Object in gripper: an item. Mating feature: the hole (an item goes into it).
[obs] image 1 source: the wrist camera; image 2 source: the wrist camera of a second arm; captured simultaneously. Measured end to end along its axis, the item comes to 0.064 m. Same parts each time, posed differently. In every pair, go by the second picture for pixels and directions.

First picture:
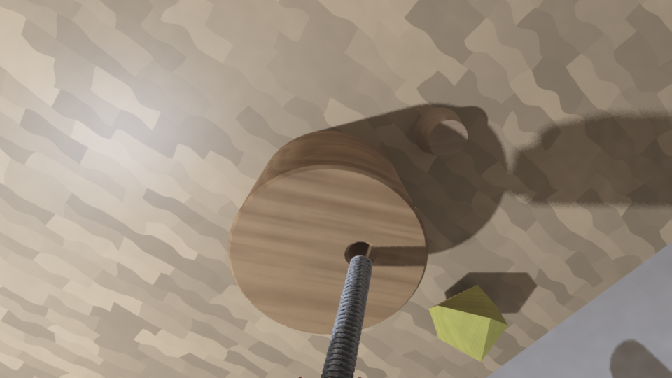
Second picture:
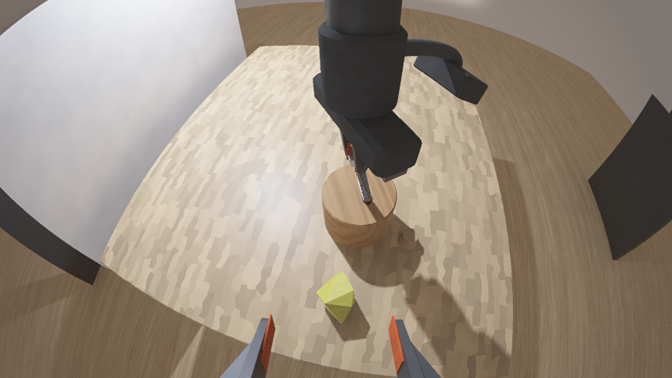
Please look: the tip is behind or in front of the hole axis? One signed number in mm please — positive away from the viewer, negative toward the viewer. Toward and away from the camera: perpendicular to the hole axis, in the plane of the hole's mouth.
-1.1
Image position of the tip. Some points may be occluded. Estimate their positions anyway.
(367, 198)
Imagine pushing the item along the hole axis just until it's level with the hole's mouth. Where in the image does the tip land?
(367, 200)
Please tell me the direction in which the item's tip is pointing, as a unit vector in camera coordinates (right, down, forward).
[0.25, 0.66, 0.71]
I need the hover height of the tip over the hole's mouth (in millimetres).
4.2 mm

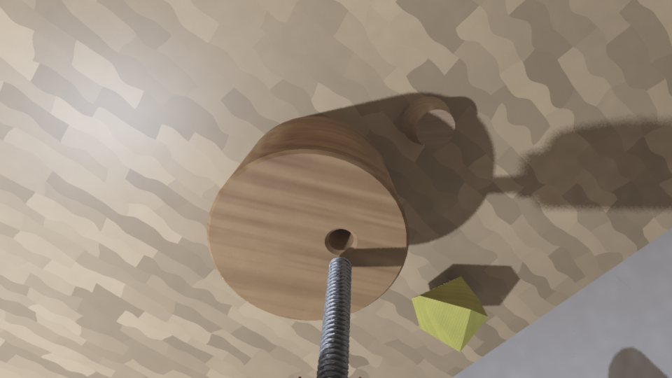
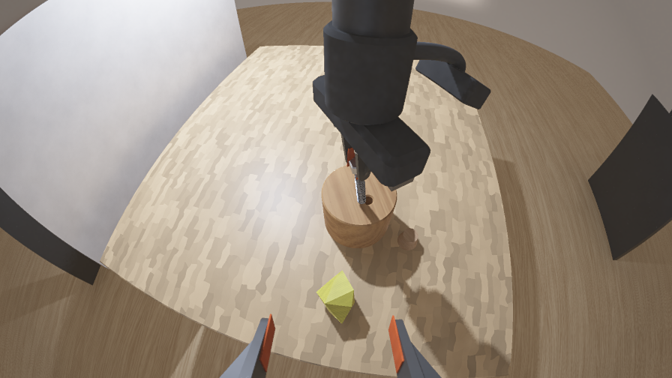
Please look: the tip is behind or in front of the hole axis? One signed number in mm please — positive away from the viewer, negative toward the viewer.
-5.6
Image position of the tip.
(361, 200)
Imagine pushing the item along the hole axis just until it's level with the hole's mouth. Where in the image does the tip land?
(361, 202)
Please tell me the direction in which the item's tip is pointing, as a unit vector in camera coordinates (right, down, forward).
[0.13, 0.59, 0.80]
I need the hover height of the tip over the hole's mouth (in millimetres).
4.3 mm
